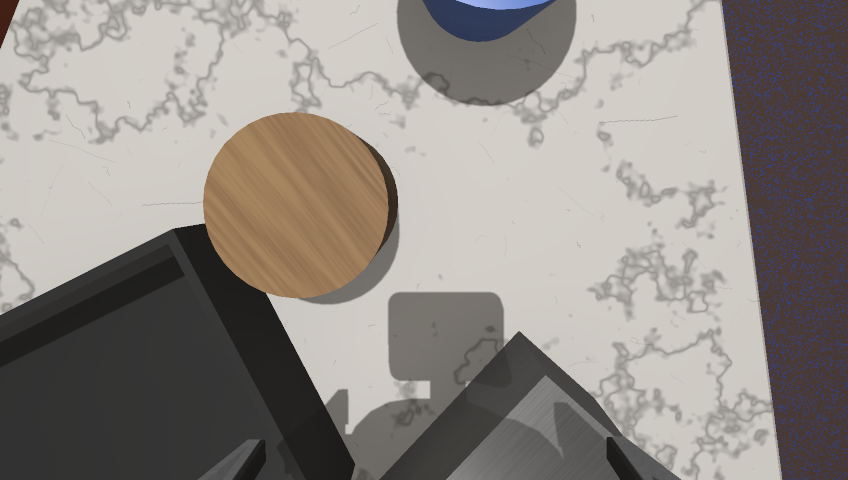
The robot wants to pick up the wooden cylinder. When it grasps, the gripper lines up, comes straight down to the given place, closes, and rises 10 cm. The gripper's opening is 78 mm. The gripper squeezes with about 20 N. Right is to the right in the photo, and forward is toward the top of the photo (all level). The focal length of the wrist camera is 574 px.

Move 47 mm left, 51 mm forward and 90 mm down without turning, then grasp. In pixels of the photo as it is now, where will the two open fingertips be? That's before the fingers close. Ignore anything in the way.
(208, 209) and (413, 206)

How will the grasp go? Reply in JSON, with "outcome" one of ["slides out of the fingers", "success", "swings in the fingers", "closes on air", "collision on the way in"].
{"outcome": "success"}
